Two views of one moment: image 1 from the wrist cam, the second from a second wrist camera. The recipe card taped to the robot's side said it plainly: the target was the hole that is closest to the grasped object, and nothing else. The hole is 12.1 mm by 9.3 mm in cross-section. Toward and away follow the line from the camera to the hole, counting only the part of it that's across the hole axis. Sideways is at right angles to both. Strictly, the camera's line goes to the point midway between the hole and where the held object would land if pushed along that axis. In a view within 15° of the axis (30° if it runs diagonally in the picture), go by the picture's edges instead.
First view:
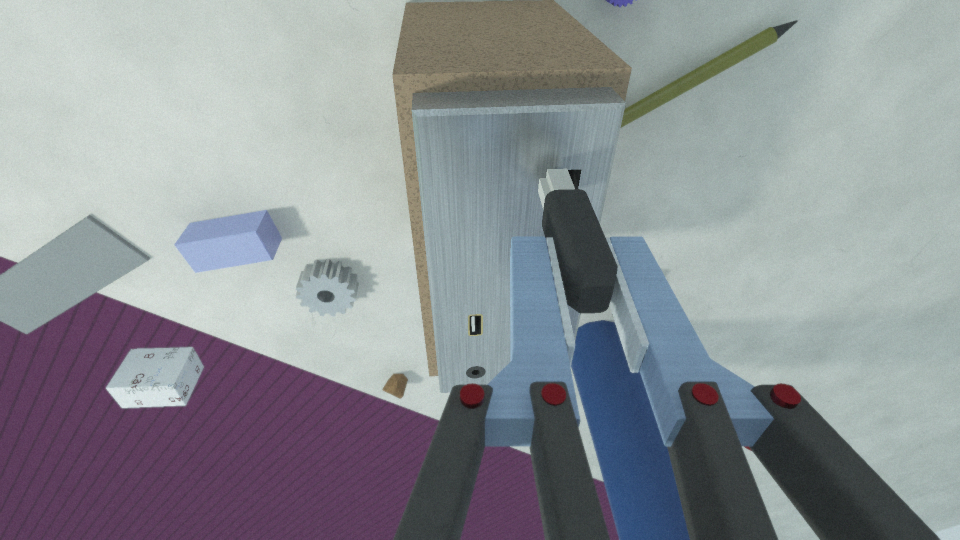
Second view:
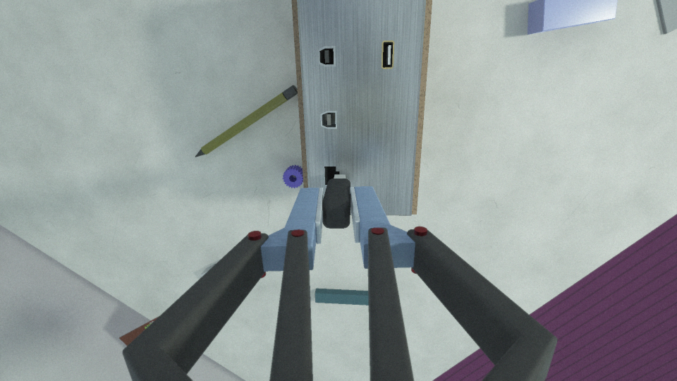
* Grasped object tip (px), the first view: [554, 183]
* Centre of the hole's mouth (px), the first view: [568, 185]
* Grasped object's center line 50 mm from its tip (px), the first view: [591, 290]
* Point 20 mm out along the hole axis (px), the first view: [584, 217]
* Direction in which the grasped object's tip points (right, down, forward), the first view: [-0.06, -0.68, 0.73]
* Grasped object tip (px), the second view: [340, 183]
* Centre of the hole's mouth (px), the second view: [330, 175]
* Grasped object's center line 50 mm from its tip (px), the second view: [335, 215]
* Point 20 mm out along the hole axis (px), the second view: [327, 186]
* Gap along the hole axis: 4.6 mm
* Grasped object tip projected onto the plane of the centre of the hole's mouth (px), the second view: [340, 181]
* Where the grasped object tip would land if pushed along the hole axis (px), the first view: [551, 177]

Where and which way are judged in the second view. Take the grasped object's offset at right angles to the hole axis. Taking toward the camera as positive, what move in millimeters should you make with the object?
1.7 mm

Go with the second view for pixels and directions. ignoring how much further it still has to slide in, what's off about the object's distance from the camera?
it's too far

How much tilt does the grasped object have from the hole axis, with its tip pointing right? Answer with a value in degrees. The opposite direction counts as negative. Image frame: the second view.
-1

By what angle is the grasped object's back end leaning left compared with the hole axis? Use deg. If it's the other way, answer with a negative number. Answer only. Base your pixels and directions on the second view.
-1

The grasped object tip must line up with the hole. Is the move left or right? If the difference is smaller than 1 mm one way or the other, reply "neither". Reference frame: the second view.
Left

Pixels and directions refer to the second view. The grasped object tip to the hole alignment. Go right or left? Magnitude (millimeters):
Left, 7.1 mm

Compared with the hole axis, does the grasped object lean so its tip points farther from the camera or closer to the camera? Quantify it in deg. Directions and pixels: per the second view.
Farther, 3°

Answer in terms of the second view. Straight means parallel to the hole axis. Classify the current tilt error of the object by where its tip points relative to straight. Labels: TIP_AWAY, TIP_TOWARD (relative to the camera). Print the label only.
TIP_AWAY

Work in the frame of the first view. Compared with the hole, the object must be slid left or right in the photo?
Right

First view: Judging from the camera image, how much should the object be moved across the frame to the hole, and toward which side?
4.0 mm toward the right
